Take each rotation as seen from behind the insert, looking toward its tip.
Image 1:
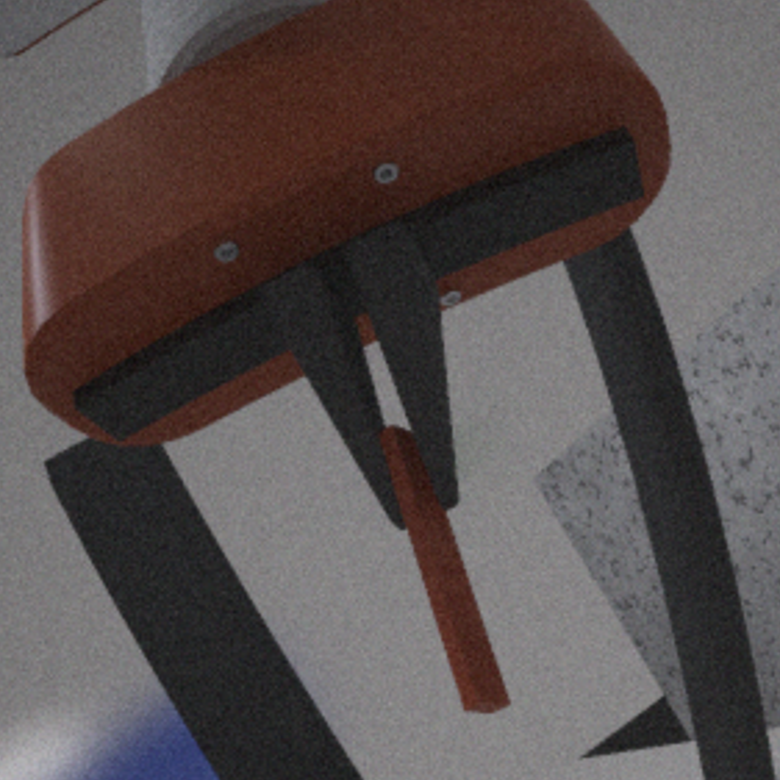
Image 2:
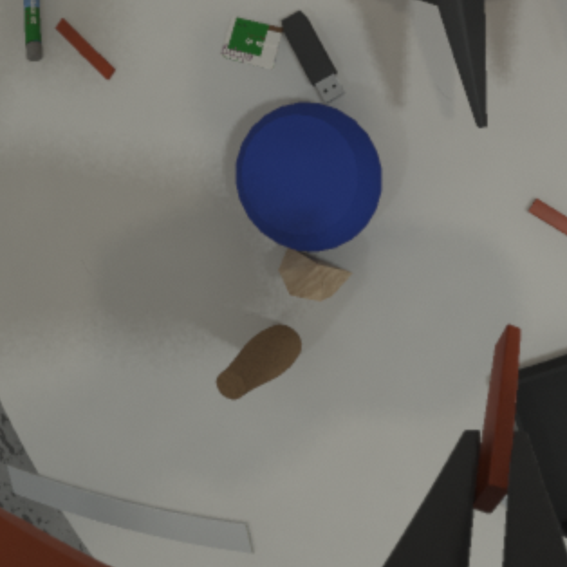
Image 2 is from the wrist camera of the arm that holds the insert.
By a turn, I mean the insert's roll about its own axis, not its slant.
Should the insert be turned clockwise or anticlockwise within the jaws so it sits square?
anticlockwise
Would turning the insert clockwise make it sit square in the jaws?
no
